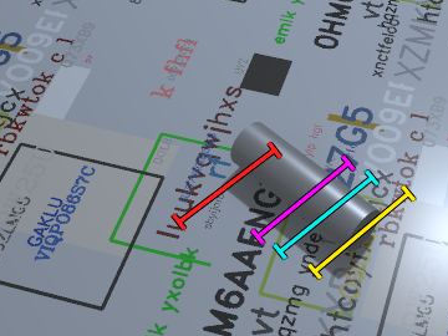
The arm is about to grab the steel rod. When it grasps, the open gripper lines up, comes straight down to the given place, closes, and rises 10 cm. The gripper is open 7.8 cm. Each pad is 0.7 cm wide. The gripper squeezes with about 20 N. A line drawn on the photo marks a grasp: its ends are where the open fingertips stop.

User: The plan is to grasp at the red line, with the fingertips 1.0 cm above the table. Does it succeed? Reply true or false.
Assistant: false
